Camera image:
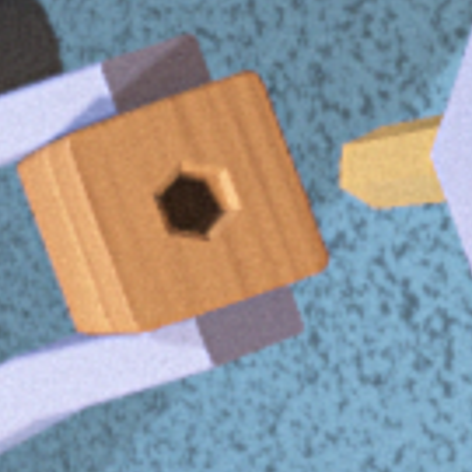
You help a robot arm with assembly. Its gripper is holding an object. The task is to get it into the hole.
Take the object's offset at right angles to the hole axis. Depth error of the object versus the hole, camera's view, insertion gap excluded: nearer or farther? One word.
farther
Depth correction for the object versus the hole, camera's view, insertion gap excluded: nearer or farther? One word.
nearer
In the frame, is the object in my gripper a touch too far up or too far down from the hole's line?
down
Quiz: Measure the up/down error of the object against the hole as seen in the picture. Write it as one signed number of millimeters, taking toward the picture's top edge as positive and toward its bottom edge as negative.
-1.0 mm
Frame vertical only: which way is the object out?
Toward the bottom
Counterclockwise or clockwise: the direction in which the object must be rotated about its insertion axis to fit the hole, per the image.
counterclockwise
